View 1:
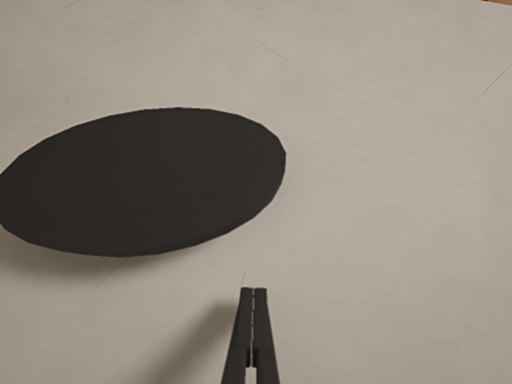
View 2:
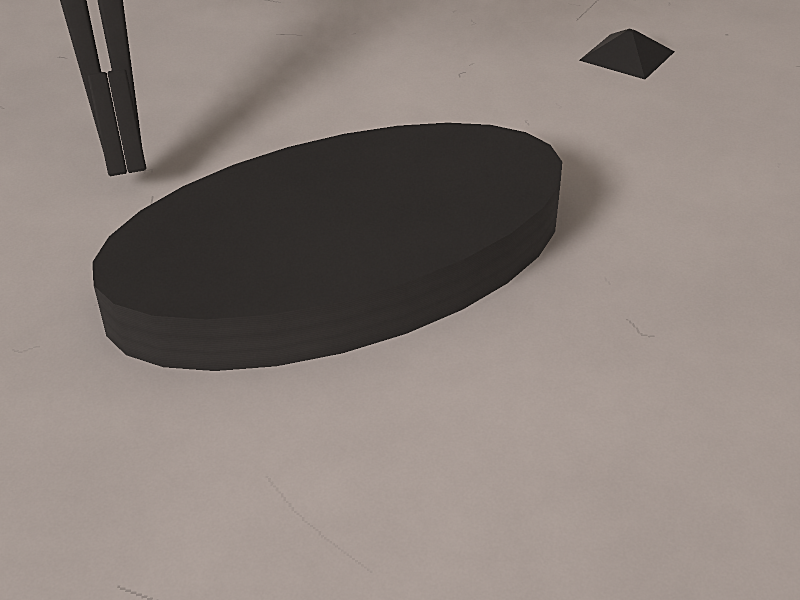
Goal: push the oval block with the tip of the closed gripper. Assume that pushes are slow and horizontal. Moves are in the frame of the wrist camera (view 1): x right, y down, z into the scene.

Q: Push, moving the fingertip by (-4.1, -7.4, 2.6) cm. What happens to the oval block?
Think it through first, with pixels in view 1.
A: The push goes from (253, 295) to (185, 153).
In view 1, it goes mostly up.
The center of mass is at (151, 179).
The push's line passes right of the center of mass.
Pushing up, right of the center of mass, turns it counterclockwise.
Answer: It slides, and turns counterclockwise by about 30° (seen from above).
